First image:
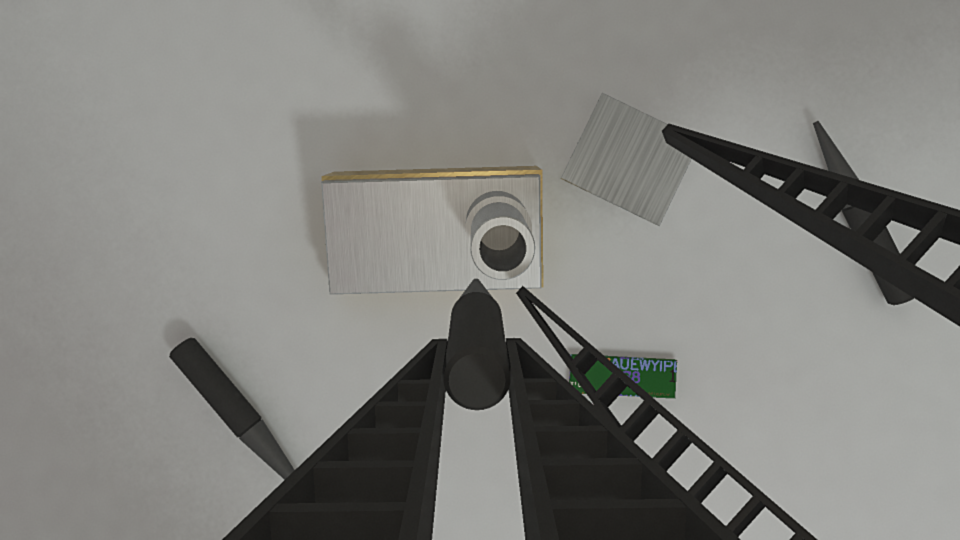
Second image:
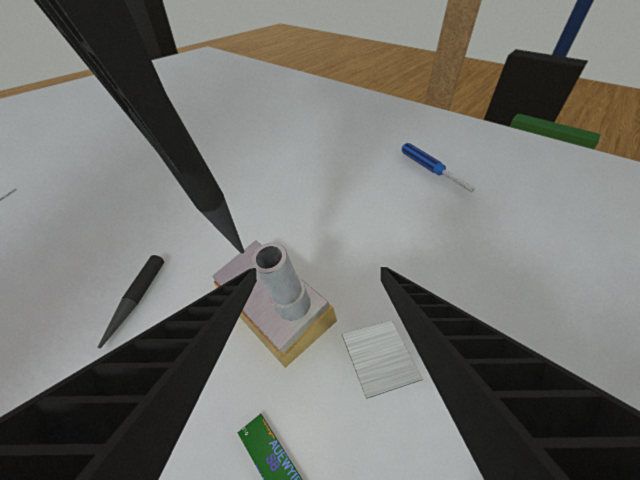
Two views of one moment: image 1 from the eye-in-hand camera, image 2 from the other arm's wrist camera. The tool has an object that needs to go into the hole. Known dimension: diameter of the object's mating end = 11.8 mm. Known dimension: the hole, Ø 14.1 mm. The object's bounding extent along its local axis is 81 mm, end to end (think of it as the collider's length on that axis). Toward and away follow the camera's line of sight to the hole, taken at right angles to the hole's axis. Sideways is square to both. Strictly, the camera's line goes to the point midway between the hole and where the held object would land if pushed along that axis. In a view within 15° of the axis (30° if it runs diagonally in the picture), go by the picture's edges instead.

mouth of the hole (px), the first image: [502, 248]
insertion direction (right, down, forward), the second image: [0.15, 0.59, 0.80]
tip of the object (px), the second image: [242, 251]
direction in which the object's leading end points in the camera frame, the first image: [-0.01, -0.21, 0.98]
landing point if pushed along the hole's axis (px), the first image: [476, 277]
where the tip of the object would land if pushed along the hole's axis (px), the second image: [247, 259]
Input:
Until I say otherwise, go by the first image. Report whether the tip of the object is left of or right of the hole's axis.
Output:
left
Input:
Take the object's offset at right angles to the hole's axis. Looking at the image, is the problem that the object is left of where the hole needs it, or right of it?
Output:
It's left of it.
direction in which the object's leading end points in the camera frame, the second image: [0.15, 0.59, 0.80]
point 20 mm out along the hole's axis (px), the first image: [505, 261]
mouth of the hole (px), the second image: [268, 257]
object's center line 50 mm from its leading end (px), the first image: [476, 331]
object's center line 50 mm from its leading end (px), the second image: [195, 178]
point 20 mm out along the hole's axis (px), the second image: [256, 234]
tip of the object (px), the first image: [476, 282]
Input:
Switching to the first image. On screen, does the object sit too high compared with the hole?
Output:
No
